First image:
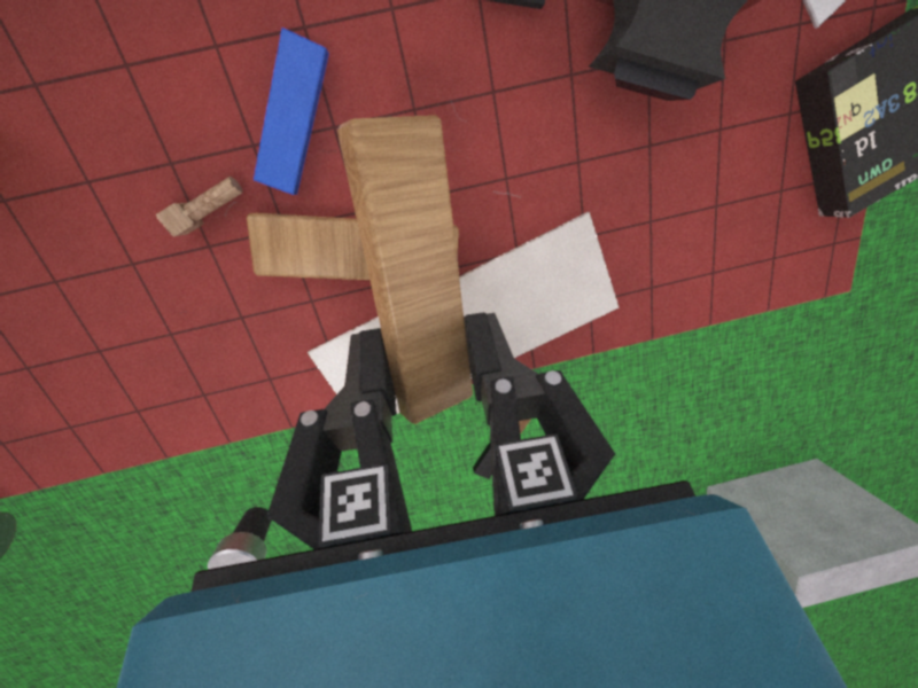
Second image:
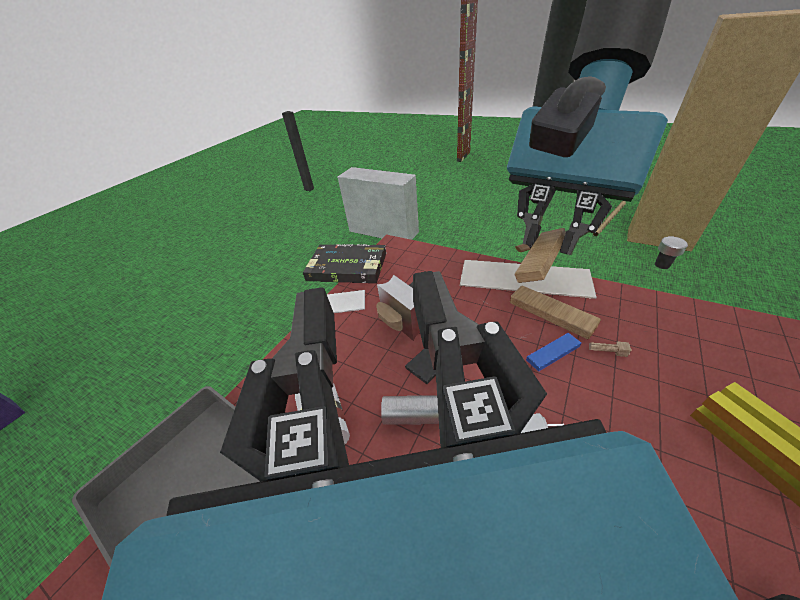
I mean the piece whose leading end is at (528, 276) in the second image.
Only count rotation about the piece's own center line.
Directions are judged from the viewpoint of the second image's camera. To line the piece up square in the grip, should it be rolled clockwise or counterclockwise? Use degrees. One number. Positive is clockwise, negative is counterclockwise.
28

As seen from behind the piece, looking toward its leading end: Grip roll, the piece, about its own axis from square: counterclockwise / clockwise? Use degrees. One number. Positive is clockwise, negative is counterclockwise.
28

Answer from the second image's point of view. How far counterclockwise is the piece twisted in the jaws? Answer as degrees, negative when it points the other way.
28
